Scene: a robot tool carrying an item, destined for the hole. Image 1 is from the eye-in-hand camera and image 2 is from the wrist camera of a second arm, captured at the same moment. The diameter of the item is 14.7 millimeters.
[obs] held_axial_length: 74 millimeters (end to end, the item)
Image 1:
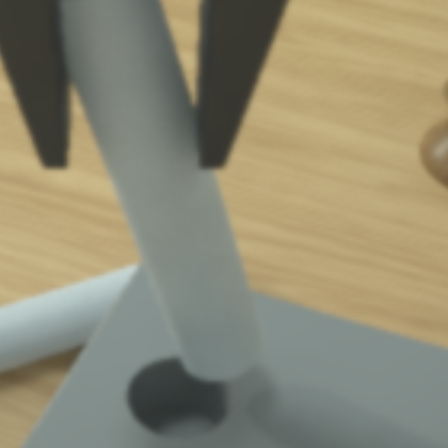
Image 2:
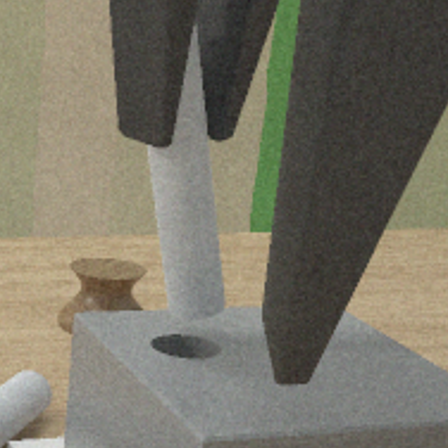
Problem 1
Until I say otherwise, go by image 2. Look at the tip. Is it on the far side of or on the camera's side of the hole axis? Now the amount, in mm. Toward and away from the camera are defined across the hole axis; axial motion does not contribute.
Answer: far side, 8 mm

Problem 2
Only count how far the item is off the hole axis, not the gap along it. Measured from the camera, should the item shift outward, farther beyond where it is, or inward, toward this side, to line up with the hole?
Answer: Inward

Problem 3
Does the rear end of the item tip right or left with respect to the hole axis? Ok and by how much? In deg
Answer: left, 11°

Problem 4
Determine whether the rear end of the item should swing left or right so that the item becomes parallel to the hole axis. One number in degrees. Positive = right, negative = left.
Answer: 11

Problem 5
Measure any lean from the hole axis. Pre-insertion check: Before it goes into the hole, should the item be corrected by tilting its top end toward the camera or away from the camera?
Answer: Its top end should be tilted 13° away from the camera.

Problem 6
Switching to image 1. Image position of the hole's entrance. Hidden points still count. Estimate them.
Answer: (179, 396)

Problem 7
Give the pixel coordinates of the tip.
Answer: (222, 346)

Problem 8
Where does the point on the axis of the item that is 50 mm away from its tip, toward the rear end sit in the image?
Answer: (142, 118)

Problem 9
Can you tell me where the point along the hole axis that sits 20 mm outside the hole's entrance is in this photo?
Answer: (185, 319)

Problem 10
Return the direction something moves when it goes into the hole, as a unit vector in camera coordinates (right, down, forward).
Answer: [-0.02, 0.82, 0.57]

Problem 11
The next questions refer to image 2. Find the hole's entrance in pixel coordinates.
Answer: (186, 346)

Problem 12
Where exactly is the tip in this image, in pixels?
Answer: (196, 305)

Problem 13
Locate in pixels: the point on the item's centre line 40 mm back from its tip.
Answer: (180, 164)

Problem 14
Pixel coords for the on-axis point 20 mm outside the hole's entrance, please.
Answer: (194, 271)

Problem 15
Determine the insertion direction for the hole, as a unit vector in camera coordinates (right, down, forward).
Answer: [-0.07, 0.95, 0.30]

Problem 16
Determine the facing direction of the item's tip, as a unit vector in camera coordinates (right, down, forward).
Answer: [0.15, 0.87, 0.48]

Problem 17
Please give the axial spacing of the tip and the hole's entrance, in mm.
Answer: 9 mm

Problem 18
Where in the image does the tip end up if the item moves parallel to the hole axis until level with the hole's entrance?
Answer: (193, 337)

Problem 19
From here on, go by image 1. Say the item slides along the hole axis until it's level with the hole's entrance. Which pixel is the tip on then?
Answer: (218, 378)
